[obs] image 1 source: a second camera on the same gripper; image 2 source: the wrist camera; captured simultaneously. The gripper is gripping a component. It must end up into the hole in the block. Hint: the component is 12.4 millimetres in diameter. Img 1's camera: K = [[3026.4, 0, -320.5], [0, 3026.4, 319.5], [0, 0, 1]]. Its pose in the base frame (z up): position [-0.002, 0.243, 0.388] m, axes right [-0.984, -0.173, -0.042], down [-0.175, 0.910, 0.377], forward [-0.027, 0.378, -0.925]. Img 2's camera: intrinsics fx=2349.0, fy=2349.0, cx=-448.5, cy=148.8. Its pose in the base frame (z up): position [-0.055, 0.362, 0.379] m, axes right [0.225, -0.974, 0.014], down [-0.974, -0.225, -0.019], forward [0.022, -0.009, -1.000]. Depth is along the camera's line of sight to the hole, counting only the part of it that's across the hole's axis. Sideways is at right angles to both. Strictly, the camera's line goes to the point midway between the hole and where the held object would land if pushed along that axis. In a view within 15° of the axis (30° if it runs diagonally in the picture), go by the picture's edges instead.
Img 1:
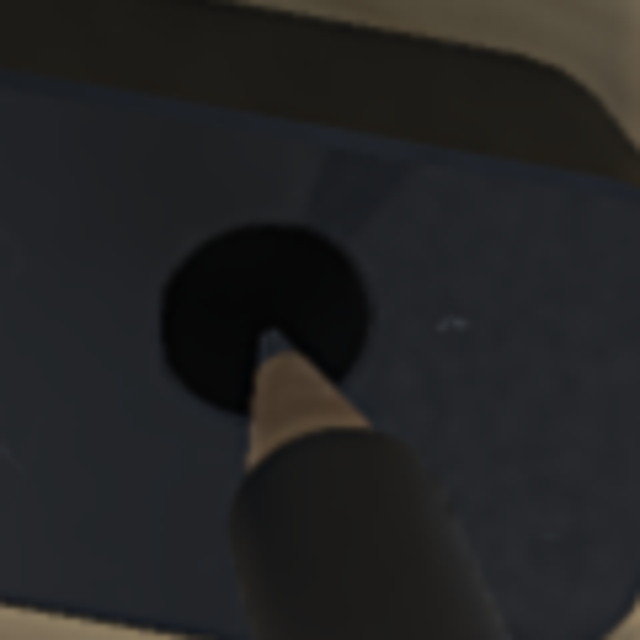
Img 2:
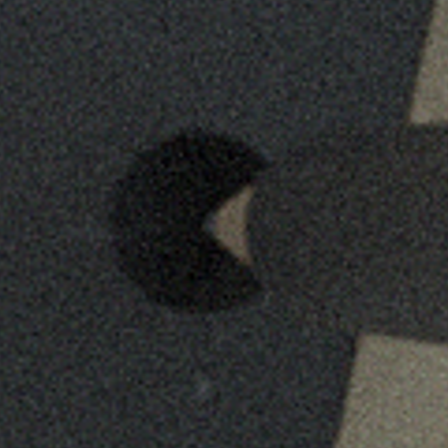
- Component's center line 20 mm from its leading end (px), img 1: (317, 470)
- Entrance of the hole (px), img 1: (265, 325)
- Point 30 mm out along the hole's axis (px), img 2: (345, 229)
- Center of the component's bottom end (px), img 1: (271, 339)
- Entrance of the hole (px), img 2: (204, 223)
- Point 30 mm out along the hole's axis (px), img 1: (338, 527)
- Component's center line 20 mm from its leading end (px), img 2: (303, 228)
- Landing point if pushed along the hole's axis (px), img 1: (266, 325)
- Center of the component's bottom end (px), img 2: (213, 224)
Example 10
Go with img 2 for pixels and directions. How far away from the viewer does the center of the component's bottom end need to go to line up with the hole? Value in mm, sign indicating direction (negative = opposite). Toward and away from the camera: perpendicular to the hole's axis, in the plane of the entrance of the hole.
0.0
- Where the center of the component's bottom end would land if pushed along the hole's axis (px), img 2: (204, 224)
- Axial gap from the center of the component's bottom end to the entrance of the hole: 2.3 mm
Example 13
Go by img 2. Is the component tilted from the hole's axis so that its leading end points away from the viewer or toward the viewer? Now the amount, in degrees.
0°
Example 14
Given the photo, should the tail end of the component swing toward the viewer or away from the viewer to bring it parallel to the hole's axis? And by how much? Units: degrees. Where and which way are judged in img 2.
0°
